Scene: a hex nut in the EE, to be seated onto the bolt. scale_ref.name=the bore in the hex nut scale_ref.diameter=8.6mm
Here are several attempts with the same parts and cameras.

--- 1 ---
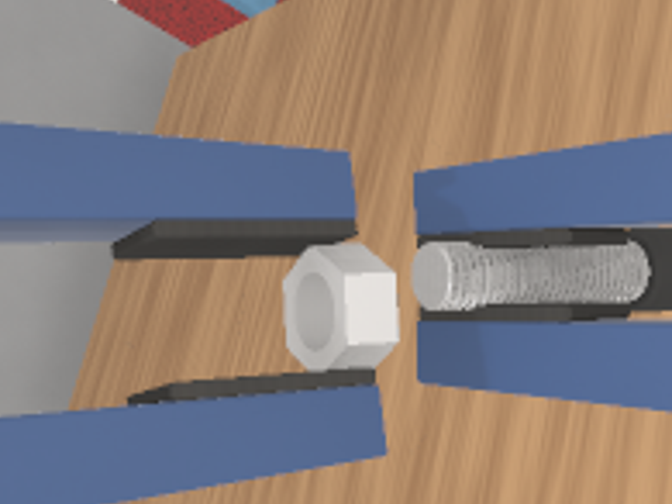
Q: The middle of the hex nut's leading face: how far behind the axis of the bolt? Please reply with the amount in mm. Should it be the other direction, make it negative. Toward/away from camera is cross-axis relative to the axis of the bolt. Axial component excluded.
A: +3.2
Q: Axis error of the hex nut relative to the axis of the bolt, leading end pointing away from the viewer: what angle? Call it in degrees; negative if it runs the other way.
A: 0
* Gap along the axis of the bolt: 6.5 mm

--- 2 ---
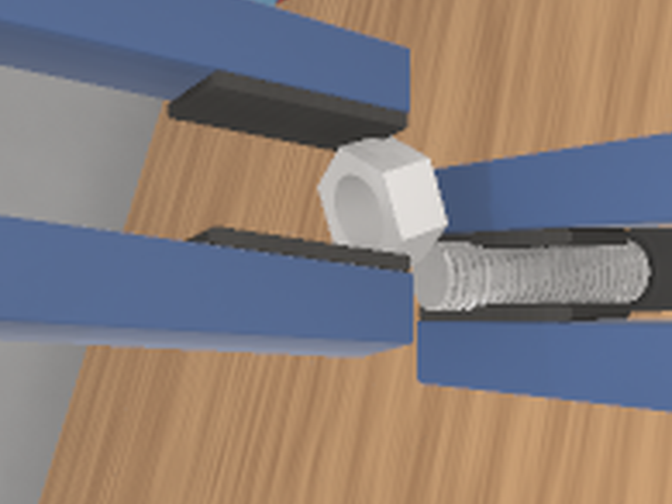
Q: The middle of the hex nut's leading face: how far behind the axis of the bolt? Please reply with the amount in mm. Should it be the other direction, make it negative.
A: +1.6
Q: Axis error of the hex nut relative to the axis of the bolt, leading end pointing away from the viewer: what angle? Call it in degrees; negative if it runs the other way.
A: +3
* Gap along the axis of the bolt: 2.1 mm

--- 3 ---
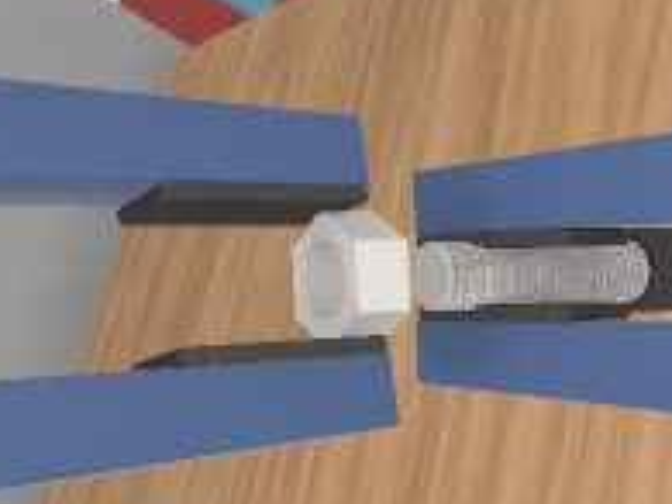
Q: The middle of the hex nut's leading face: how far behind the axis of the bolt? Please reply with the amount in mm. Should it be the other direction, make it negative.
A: 0.0
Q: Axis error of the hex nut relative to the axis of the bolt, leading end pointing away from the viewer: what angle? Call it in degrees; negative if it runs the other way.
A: 0
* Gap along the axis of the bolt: 7.0 mm

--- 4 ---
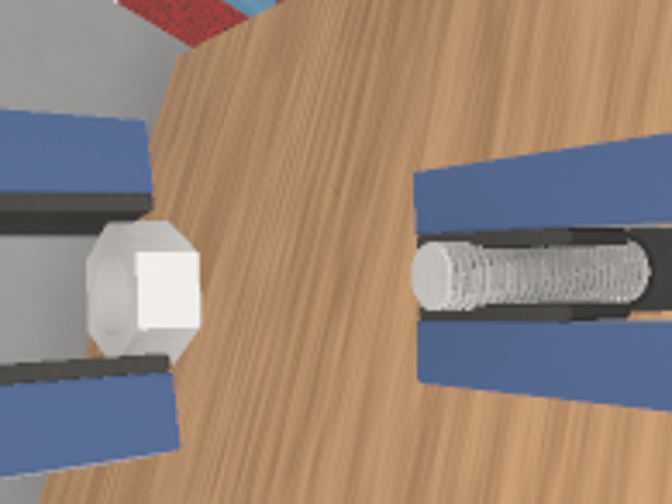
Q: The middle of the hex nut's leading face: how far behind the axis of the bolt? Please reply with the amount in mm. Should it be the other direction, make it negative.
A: +6.2
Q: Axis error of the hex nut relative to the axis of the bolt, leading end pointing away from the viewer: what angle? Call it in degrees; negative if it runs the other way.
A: 0
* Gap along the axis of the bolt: 28.1 mm

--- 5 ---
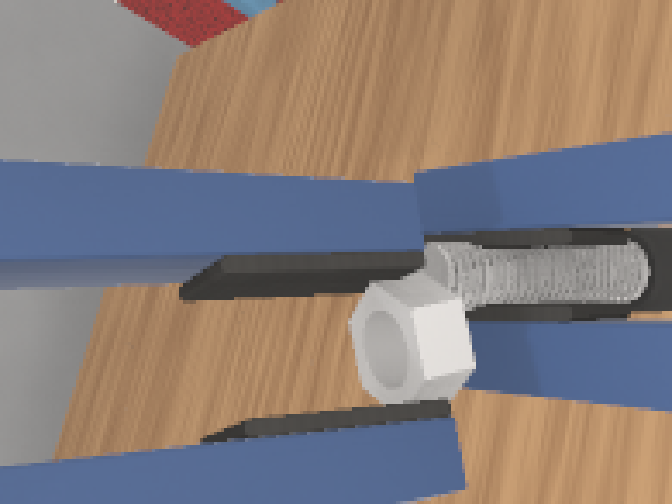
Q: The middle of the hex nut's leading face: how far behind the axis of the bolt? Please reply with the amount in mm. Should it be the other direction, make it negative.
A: -3.5
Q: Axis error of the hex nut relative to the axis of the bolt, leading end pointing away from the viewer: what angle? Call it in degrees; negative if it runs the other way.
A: -2
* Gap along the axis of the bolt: 1.9 mm

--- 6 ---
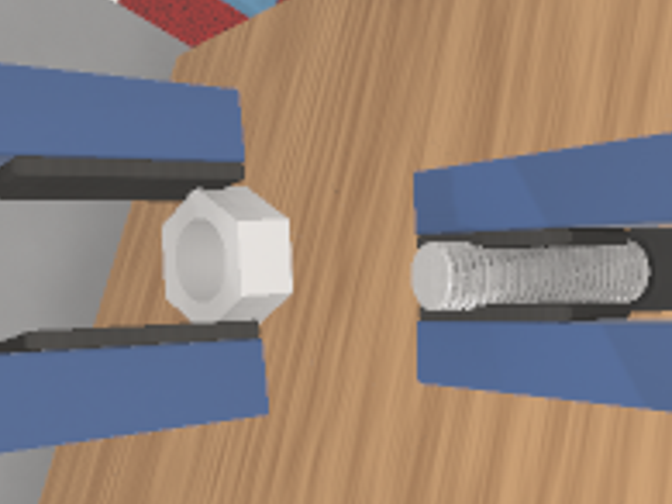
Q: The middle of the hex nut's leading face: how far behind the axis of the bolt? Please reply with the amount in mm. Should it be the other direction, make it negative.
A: +3.4
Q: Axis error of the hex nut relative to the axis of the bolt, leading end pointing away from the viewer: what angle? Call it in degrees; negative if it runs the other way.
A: +10
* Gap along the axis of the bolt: 20.4 mm

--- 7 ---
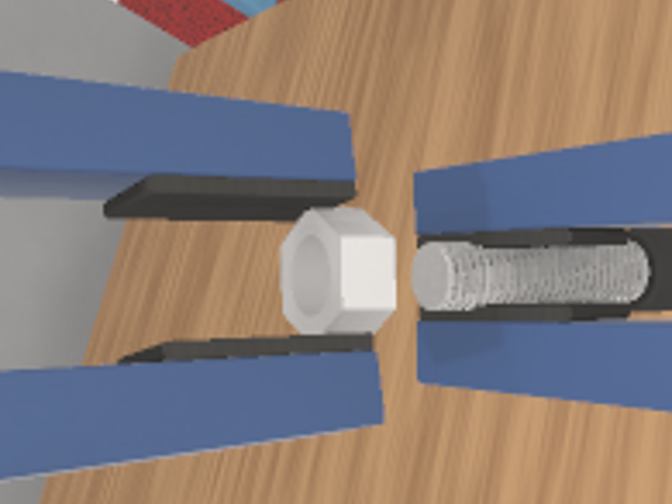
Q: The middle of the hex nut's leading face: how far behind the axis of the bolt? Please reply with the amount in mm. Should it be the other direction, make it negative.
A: 0.0
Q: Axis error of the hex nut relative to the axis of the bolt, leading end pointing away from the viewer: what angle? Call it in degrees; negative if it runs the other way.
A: -1
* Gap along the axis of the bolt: 8.6 mm

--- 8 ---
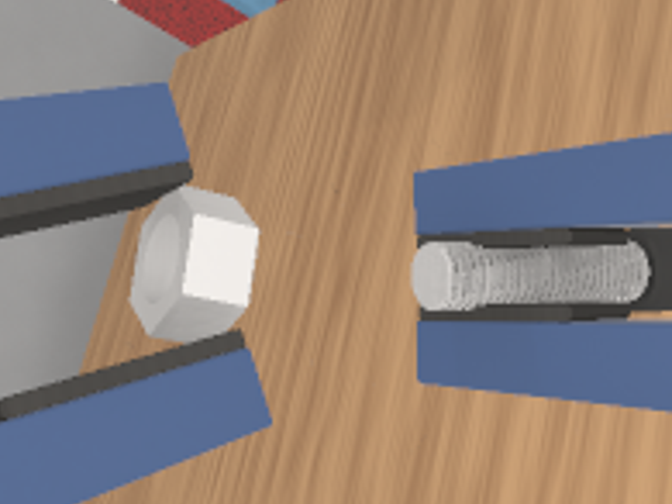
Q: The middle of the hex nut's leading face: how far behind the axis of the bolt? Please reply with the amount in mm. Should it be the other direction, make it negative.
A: -4.5
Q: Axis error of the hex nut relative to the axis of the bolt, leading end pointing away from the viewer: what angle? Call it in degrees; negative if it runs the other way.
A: -3
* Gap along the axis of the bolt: 27.6 mm
